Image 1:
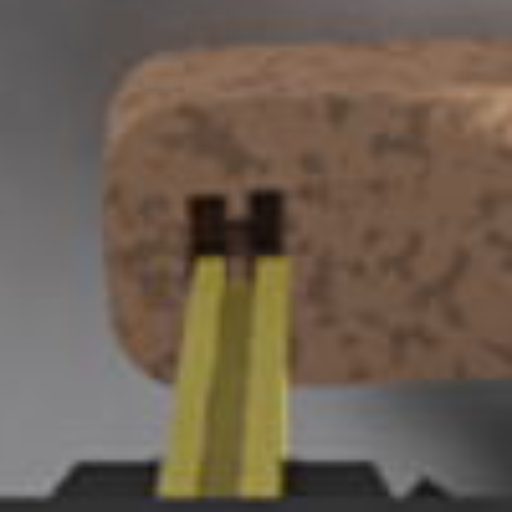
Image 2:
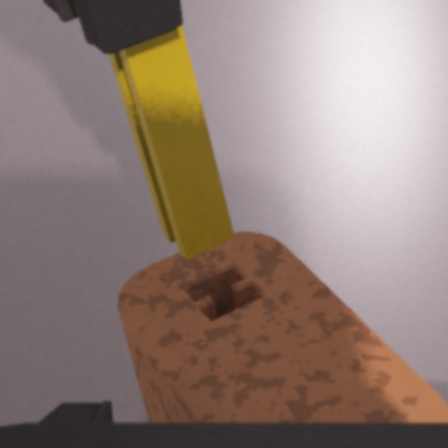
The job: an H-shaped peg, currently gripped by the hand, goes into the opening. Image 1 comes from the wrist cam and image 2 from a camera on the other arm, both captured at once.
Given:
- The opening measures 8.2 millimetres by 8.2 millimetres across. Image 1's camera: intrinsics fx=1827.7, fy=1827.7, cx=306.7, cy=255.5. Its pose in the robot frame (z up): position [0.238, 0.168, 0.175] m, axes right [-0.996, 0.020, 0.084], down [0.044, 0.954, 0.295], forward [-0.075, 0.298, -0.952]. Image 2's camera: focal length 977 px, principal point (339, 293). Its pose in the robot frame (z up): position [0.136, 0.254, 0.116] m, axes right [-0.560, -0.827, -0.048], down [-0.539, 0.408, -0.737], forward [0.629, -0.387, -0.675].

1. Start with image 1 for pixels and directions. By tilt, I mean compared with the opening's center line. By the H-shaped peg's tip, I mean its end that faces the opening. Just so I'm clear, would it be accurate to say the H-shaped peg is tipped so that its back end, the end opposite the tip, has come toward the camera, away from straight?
No

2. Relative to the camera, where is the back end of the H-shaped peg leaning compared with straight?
Away from the camera

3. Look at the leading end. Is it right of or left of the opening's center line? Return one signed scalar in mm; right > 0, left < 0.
0

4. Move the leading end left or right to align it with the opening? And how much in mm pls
0 mm

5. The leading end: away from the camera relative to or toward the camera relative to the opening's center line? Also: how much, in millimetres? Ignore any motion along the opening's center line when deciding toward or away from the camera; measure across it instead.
away, 2 mm

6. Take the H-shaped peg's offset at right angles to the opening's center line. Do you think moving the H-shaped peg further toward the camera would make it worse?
No
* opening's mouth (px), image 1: (238, 240)
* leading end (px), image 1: (242, 298)
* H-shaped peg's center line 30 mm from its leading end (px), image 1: (227, 461)
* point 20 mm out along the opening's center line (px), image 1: (251, 316)
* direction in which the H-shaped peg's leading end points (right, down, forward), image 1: [0.00, -0.34, 0.94]
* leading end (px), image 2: (199, 238)
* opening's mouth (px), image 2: (222, 291)
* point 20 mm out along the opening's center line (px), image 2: (202, 176)
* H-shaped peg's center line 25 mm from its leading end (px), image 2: (152, 69)
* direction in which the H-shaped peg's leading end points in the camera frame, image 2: [0.13, 0.76, 0.63]
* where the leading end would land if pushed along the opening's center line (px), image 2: (210, 295)
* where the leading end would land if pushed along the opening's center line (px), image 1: (236, 260)

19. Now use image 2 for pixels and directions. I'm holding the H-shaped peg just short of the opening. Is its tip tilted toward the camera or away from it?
Toward the camera.

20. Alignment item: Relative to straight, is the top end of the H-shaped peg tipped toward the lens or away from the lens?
The top end is tipped 4° away from the lens.
